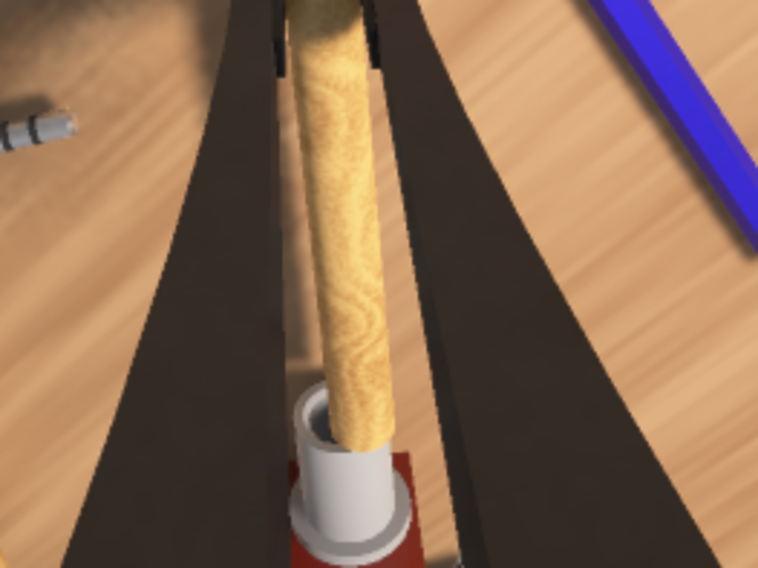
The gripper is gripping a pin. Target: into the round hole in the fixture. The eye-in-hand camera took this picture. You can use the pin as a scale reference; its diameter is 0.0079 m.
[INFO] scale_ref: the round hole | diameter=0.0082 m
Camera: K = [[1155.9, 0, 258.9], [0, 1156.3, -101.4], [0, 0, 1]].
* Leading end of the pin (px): (362, 425)
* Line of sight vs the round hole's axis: 44 degrees
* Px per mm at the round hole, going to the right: 7.8
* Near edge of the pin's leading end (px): (365, 452)

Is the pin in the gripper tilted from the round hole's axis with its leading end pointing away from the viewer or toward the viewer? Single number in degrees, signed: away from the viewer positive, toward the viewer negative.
0
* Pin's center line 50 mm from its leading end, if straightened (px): (329, 77)
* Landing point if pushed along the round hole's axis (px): (364, 441)

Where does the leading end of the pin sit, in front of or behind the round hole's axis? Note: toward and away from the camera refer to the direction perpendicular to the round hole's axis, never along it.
In front

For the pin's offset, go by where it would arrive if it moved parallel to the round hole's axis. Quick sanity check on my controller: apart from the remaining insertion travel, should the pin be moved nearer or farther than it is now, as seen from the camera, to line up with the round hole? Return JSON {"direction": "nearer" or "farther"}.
{"direction": "farther"}
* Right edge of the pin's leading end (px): (394, 423)
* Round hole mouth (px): (340, 414)
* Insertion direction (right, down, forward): [0.11, 0.92, 0.38]
